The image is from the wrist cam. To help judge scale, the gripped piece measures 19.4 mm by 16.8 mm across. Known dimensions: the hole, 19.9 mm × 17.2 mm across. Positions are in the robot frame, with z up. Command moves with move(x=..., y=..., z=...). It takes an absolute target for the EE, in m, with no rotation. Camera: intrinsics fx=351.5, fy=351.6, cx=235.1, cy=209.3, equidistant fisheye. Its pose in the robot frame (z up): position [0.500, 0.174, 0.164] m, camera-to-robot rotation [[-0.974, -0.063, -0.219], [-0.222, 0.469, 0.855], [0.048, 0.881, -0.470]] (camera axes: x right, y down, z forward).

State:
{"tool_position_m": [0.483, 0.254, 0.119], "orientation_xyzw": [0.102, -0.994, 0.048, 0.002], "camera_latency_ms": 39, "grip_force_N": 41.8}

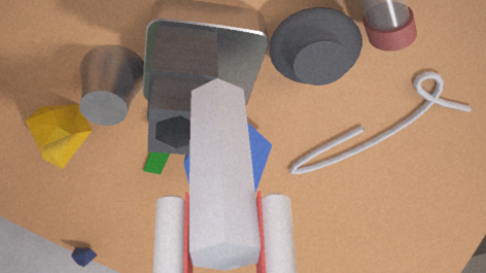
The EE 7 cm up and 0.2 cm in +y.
move(x=0.483, y=0.256, z=0.189)
